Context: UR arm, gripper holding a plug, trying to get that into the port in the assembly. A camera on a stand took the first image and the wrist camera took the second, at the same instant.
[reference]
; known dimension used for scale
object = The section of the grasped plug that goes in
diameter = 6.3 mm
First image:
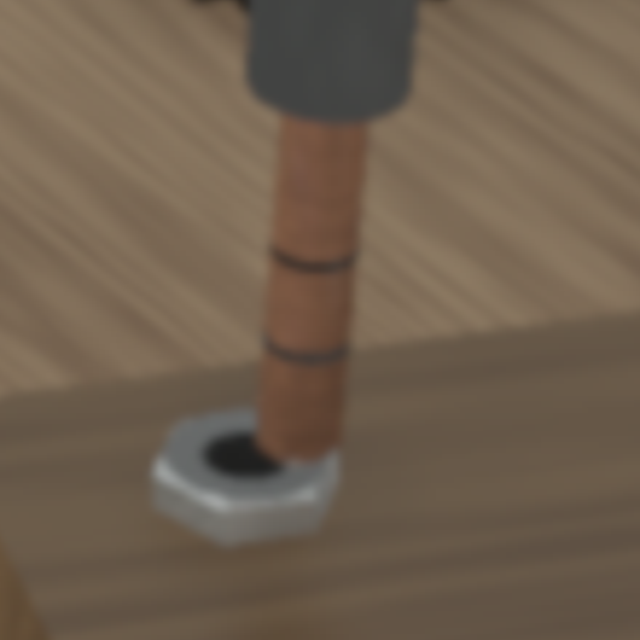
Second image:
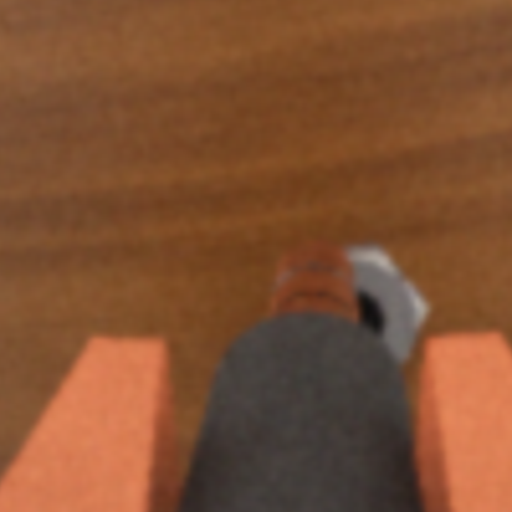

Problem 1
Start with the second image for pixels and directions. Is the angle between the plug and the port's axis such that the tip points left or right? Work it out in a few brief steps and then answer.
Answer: Tip at (316, 273)
30 mm back along its center line: (309, 397)
If it were straight, that would be at (326, 398)
The difference has a component of 16.9 px left
At about 16.73 px/mm, that's 16.9 / 16.73 = 1.0 mm
Its rear end leans asin(1.0 / 30) = 2° that way, so its tip points right
Final answer: right

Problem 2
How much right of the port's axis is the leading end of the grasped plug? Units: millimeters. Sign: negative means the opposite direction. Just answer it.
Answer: -2.1

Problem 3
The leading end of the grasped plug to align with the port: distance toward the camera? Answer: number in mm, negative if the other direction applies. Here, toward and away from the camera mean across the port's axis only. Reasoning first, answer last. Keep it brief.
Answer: The second image: tip at (316, 273), port at (346, 322)
The first image: tip at (297, 448), port at (246, 456)
Let g be the gap along the axis, d the offset away from the second image's camera, and s the offset to the right in the second image
s ≈ -2.1 mm
In the second image it looks -4.6 mm out along the axis: 0.31 g + 0.95 d + 0.03 s = -4.6
In the first image it looks 0.7 mm out along the axis: 0.84 g + 0.52 d - 0.15 s = 0.7
Solving: g = 4.3 mm, d = -6.2 mm
Final answer: -6.2

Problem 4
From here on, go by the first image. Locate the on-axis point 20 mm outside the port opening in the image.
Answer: (255, 218)

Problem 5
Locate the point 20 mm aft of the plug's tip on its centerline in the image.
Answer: (317, 207)

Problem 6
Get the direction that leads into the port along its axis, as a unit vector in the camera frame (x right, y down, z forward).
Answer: [-0.04, 0.81, 0.59]

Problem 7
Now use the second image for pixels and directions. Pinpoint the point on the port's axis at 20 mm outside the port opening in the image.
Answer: (358, 402)

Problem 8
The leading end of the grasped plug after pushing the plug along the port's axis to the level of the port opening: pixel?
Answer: (315, 260)

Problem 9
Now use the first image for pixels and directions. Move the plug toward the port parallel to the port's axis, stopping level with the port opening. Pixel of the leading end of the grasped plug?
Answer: (295, 497)
